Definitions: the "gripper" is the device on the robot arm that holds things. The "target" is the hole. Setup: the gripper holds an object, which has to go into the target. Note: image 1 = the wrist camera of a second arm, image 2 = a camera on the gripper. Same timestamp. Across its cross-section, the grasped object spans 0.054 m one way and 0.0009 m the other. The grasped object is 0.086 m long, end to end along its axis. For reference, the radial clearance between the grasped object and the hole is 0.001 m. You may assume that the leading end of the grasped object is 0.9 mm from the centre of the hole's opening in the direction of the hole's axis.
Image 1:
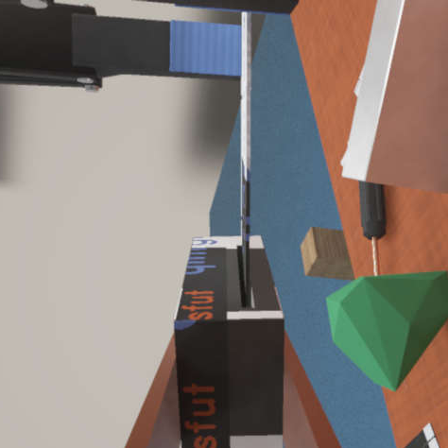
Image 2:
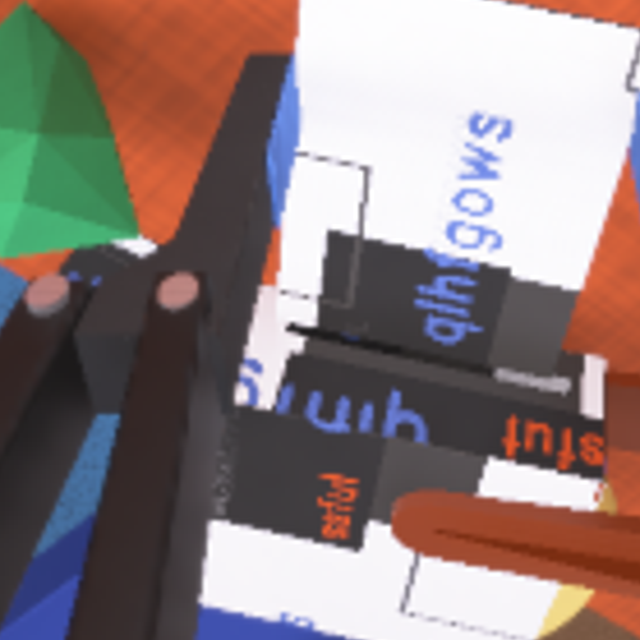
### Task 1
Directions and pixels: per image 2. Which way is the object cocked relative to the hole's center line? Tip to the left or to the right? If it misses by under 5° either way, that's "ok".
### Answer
ok
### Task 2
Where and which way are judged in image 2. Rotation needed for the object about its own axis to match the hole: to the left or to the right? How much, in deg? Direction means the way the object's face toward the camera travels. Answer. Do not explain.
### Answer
1° right
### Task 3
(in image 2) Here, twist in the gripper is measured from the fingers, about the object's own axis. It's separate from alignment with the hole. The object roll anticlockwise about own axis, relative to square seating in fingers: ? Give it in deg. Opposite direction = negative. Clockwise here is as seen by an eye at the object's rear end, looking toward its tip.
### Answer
-8
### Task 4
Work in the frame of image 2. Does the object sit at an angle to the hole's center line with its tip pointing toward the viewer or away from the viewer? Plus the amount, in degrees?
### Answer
1° toward
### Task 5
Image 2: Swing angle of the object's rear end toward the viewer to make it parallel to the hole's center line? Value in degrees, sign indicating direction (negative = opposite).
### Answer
1
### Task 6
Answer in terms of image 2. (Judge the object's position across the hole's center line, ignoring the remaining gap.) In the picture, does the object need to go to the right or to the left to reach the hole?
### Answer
It needs to go to the right.
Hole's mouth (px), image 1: [243, 270]
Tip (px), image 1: [244, 264]
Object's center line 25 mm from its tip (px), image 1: [245, 176]
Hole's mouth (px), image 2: [428, 356]
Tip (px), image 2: [412, 347]
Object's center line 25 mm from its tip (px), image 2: [429, 263]
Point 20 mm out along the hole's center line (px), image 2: [444, 292]
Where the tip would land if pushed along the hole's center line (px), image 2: [412, 350]
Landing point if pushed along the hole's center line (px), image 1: [244, 267]
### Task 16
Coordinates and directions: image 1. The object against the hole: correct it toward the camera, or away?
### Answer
toward the camera
